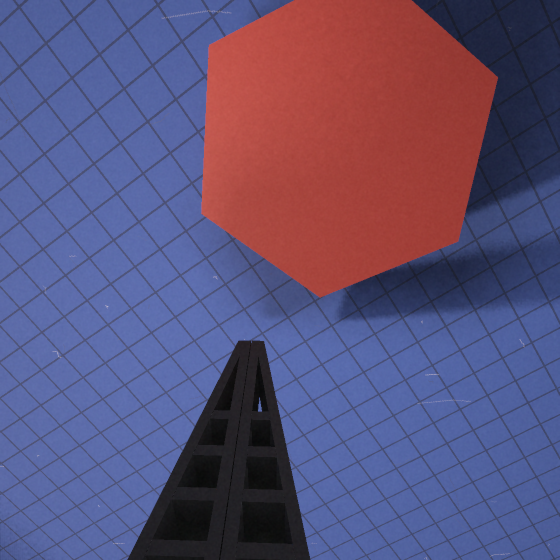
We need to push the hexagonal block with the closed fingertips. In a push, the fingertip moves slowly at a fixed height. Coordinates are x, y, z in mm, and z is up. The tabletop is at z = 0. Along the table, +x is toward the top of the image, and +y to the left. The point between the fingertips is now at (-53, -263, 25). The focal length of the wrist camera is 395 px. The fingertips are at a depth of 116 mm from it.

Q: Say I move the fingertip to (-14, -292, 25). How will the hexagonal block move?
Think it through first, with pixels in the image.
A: The push goes from (252, 360) to (357, 231).
In the image, it goes mostly up.
The center of mass is at (334, 150).
The push's line passes right of the center of mass.
Pushing up, right of the center of mass, turns it counterclockwise.
Answer: It slides, and turns counterclockwise by about 20° (seen from above).

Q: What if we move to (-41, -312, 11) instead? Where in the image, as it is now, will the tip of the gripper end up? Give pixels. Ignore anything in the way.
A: (408, 307)

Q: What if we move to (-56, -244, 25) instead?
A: (187, 369)
